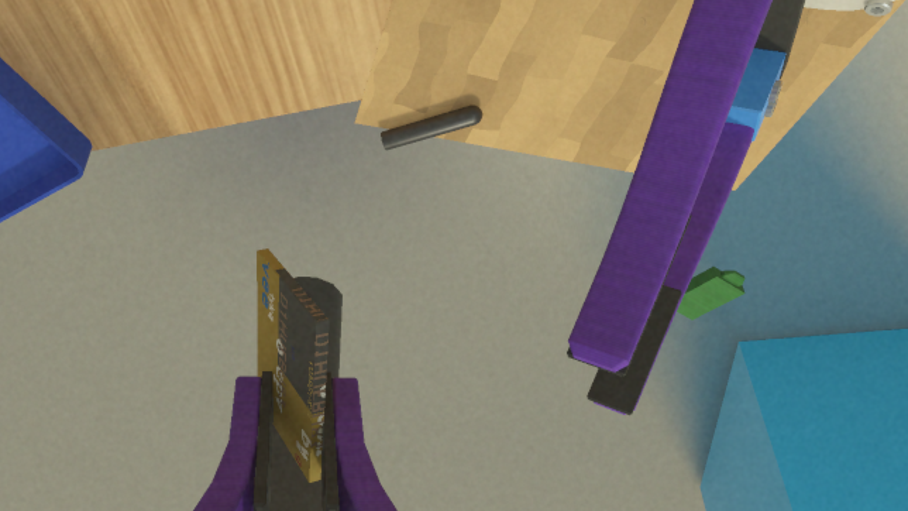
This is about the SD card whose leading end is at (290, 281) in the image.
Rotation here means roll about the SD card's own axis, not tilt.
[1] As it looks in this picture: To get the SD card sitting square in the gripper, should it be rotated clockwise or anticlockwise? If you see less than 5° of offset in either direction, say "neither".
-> clockwise
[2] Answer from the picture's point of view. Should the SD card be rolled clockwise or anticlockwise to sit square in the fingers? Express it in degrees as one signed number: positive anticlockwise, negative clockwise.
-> -23.6
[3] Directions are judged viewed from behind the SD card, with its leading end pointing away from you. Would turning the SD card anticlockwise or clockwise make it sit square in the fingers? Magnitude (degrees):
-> anticlockwise, 23.6°
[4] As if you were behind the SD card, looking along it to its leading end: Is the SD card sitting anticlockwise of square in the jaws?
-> no
